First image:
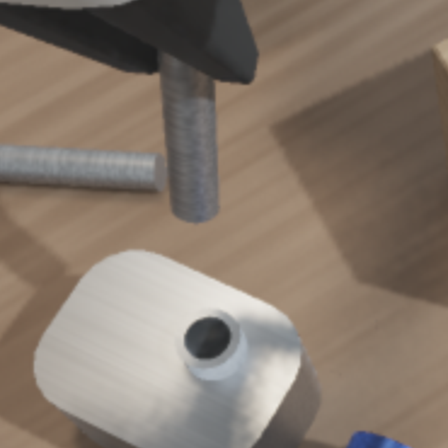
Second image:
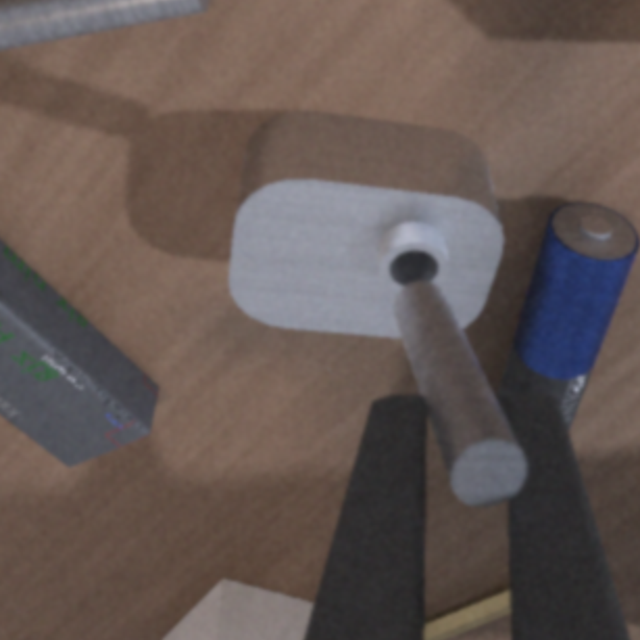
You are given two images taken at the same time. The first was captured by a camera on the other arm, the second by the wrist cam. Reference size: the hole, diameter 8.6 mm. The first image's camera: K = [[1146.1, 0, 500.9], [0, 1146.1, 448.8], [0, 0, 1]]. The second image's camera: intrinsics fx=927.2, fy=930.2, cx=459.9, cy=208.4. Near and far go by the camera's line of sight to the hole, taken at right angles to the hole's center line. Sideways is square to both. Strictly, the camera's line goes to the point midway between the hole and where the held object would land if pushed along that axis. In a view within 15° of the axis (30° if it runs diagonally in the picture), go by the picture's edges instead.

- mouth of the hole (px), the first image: (207, 338)
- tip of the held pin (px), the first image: (195, 206)
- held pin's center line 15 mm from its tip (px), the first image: (190, 133)
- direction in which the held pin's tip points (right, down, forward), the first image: [-0.16, 0.59, 0.79]
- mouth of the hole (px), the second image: (414, 268)
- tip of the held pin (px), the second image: (420, 306)
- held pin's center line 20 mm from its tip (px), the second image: (447, 373)
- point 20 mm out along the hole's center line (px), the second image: (421, 356)
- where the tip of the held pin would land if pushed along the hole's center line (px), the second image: (410, 206)
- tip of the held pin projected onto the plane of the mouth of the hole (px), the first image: (230, 272)

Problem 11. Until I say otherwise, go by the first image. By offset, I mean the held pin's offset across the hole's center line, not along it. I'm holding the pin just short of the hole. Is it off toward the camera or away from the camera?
It's off away from the camera.

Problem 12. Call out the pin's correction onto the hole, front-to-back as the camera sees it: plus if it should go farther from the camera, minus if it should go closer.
-9.6 mm

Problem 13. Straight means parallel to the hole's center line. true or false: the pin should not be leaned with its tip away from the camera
false

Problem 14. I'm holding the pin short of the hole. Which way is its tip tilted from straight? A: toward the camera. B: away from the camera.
A

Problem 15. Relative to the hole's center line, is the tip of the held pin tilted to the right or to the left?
left

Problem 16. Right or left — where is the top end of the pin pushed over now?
It is pushed over to the right.
